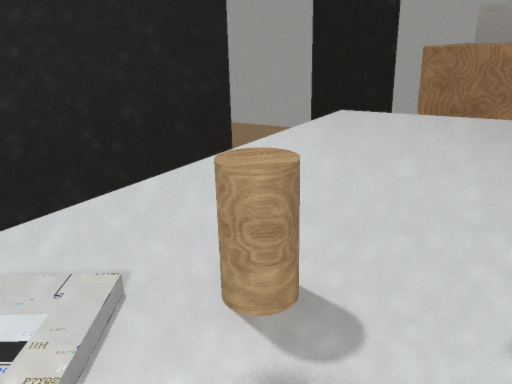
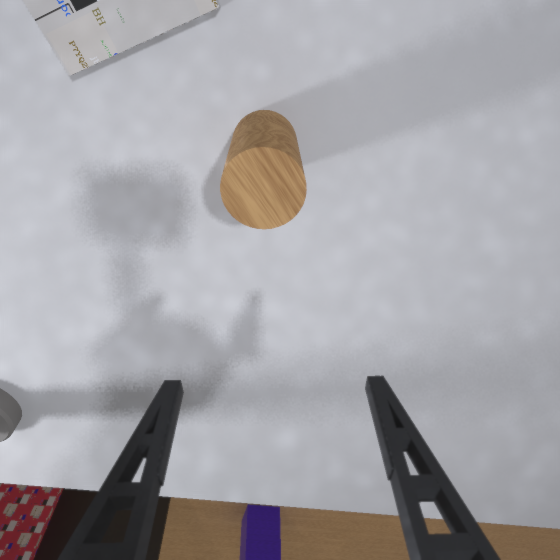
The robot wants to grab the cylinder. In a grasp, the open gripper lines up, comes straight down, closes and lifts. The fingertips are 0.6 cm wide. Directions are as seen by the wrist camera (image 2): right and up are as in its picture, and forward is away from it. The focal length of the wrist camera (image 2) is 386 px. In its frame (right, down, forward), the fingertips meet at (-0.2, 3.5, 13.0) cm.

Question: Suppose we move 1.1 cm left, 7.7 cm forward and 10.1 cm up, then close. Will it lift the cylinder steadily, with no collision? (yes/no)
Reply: yes
